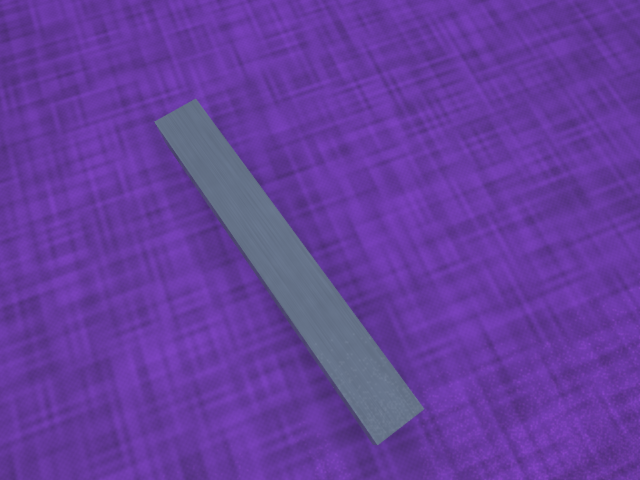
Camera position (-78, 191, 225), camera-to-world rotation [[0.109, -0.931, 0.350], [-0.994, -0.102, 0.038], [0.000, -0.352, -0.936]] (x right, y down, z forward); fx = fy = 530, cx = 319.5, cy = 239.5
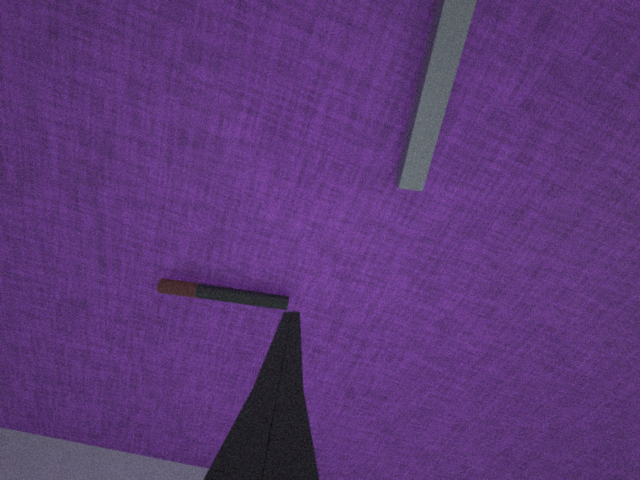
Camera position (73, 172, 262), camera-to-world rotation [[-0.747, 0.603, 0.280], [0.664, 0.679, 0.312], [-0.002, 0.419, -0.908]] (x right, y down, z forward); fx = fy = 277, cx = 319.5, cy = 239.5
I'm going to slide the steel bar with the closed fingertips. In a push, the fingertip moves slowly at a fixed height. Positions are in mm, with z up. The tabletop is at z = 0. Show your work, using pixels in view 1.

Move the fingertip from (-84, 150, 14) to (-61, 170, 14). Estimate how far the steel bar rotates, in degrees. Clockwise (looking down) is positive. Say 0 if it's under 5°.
Center of mass: (277, 258)
Path: (428, 467) to (378, 398)
The line of the push goes through the center of mass.
That leaves almost no lever to turn it.
Answer: 0
